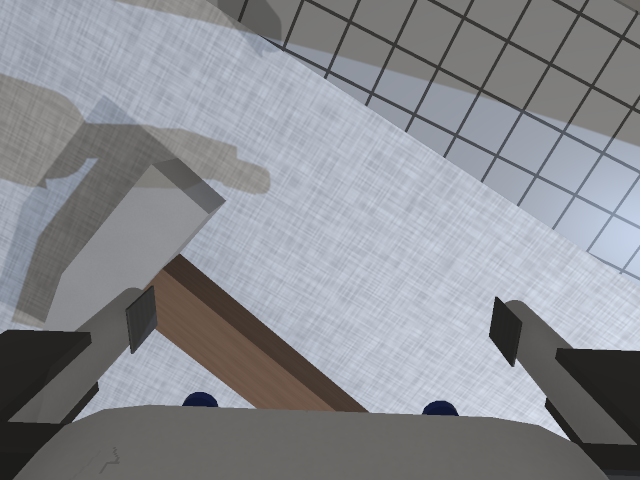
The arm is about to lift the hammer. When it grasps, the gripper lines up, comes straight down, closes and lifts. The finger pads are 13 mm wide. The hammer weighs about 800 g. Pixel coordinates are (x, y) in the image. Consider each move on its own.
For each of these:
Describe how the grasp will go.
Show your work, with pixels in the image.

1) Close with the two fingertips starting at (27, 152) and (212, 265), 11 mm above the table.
Way in: clear.
The fingers overlap it by 21 mm from their tips.
Width at the pads: 31 mm
Once gripped, the pads press on it head-on.
Weight: about 800 g
Center of mass: (142, 265), 18 mm horizontally from the middle of where it's gripped
The pads can hold that.
Answer: It's held firmly, and lifts cleanly.

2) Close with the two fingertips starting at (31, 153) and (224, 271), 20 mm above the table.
Way in: clear.
The fingers overlap it by 12 mm from their tips.
Width at the pads: 31 mm
Once gripped, the pads press on it head-on.
Weight: about 800 g
Center of mass: (142, 265), 22 mm horizontally from the middle of where it's gripped
The pads can hold that.
Answer: It's held firmly, and lifts cleanly.
